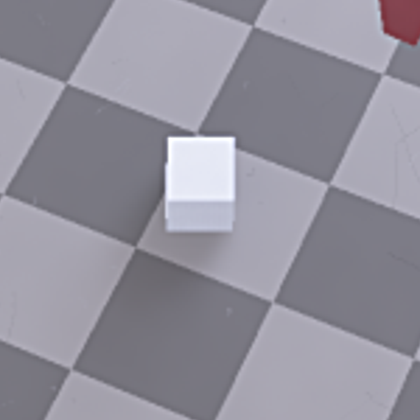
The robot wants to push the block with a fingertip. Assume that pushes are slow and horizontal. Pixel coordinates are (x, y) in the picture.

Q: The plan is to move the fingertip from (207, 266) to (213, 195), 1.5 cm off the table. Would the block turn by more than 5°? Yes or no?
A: Yes
